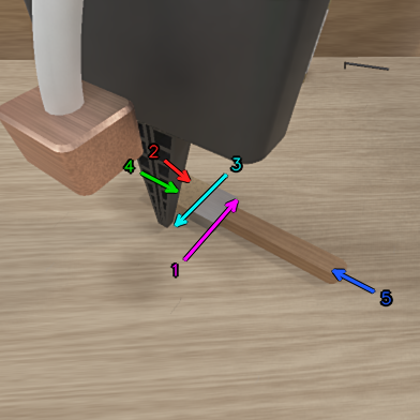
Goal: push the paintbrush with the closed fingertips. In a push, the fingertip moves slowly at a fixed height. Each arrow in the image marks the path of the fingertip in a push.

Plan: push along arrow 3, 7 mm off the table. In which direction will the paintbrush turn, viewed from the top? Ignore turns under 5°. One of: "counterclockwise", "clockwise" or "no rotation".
counterclockwise
